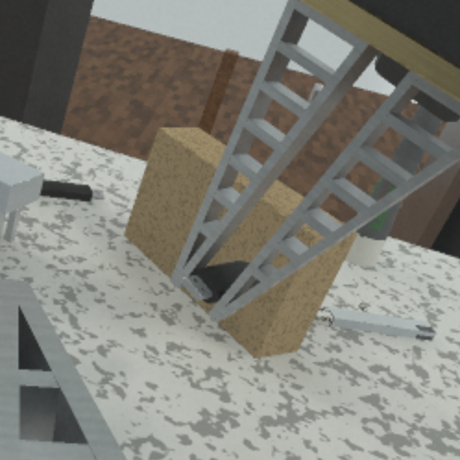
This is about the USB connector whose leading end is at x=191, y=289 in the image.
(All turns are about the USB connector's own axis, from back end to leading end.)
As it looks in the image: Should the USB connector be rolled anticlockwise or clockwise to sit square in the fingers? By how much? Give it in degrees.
anticlockwise, 7.2°
